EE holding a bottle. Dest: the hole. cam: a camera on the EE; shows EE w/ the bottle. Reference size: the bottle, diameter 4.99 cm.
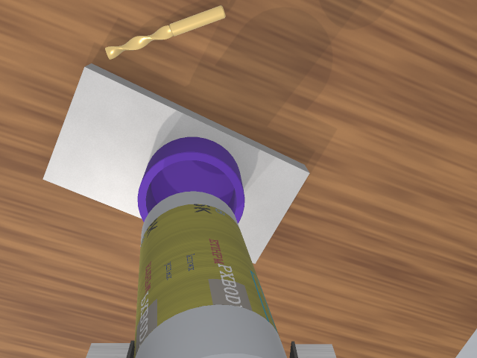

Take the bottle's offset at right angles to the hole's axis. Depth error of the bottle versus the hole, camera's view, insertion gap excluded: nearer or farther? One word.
farther

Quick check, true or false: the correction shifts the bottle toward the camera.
True

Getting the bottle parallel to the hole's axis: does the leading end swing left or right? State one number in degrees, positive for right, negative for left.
6

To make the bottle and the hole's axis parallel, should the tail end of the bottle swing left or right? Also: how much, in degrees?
6 degrees left
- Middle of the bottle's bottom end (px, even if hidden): [190, 233]
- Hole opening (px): [191, 202]
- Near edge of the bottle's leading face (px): [193, 193]
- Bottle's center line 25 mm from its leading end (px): [194, 260]
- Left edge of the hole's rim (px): [145, 199]
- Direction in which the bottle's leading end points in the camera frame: [-0.18, -0.39, 0.91]
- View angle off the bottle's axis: 30 degrees
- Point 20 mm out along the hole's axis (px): [190, 218]
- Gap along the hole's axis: 28.2 mm
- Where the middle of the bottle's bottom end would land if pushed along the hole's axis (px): [192, 209]
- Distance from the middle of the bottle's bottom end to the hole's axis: 4.2 mm
